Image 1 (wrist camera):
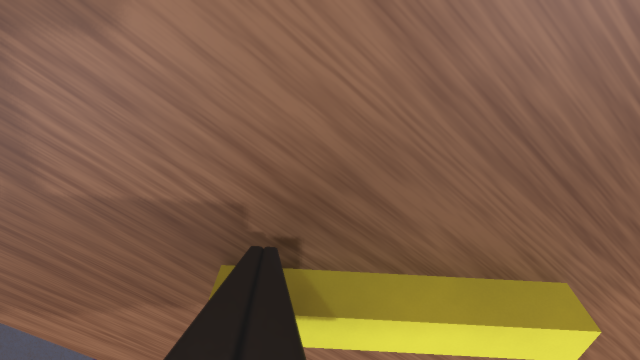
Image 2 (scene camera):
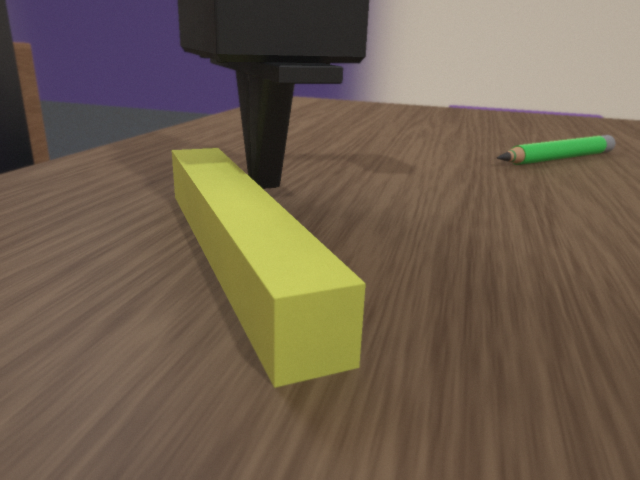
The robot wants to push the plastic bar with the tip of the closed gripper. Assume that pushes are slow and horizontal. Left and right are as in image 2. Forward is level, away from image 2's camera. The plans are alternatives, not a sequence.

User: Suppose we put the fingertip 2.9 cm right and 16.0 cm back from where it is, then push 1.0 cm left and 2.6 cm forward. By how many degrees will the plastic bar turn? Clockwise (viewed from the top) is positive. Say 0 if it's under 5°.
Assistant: 0

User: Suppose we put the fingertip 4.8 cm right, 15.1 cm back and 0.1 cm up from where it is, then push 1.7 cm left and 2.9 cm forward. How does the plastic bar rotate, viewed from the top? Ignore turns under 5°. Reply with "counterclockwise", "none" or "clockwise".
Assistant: none

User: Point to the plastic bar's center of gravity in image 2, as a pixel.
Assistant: [236, 225]

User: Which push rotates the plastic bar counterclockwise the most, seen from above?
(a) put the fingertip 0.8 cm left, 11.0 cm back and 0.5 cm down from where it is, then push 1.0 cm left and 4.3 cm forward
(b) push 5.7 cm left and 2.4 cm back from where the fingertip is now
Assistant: (b)

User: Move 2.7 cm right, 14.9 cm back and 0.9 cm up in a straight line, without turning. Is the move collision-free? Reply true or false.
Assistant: false

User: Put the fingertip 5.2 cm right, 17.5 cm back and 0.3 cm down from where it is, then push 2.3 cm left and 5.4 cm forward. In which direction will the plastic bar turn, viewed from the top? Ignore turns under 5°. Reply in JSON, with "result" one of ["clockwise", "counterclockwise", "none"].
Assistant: {"result": "none"}
